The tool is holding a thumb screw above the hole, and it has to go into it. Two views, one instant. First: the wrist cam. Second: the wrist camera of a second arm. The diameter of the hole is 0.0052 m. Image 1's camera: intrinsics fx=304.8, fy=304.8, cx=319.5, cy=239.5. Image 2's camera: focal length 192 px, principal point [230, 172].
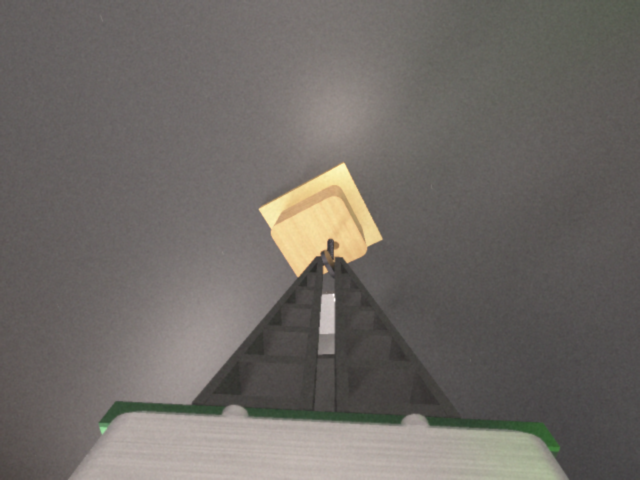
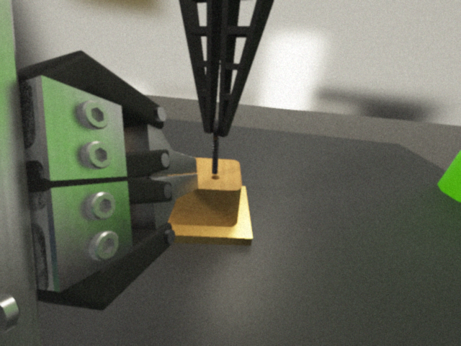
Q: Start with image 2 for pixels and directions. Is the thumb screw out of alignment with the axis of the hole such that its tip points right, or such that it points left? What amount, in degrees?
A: 0°

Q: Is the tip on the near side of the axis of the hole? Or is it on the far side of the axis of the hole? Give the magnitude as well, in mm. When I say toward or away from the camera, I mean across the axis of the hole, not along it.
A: far side, 3.8 mm

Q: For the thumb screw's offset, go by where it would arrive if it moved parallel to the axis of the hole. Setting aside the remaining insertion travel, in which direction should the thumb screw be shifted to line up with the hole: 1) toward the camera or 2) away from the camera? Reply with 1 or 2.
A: 1

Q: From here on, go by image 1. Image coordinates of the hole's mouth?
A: [334, 245]

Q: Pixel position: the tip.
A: [330, 241]

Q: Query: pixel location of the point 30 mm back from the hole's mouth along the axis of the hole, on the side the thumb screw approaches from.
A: [334, 270]

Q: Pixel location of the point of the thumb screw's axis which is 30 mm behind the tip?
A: [329, 265]

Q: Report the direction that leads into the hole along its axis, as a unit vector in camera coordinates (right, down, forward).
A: [0.05, -0.38, 0.92]

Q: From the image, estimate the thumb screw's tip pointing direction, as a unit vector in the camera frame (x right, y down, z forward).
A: [0.05, -0.38, 0.92]

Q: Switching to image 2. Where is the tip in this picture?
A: [214, 173]

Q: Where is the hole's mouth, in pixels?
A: [215, 177]

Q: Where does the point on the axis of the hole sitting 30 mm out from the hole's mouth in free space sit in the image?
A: [217, 130]

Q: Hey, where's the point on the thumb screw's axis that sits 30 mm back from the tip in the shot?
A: [216, 126]

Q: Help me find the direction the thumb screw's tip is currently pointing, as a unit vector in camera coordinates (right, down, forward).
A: [-0.07, 0.87, 0.49]

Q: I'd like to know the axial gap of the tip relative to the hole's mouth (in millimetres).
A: 0.8 mm

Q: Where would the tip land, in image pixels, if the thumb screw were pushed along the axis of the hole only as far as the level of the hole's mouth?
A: [214, 174]

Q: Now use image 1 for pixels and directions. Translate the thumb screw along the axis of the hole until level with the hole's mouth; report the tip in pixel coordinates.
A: [330, 240]
